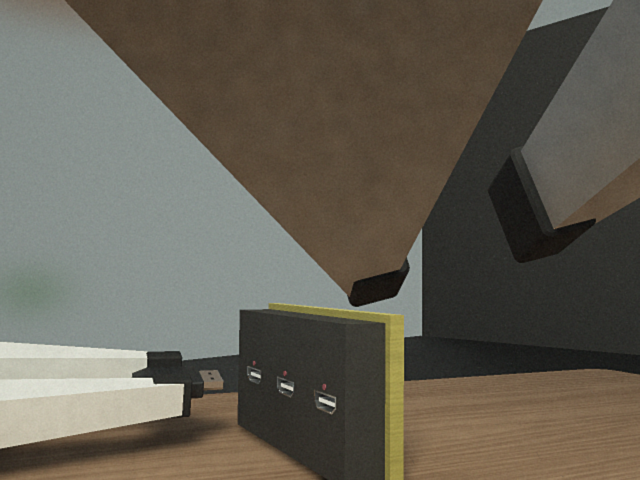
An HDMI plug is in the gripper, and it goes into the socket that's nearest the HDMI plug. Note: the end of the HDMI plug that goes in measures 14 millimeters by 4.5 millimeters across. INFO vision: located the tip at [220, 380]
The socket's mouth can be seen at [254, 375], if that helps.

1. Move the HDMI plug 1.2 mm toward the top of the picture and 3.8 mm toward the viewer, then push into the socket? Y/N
No. Tilt the HDMI plug's back end 7° toward the viewer, pivoting on its tip. Roll it 11° anticlockwise, as seen from its back end. Then make that move, and push it straight in.
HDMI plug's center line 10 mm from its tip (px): [197, 381]
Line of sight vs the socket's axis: 68°
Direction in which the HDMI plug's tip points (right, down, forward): [0.93, 0.04, 0.36]
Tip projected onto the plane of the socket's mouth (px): [251, 378]
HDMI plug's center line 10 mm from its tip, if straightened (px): [198, 382]
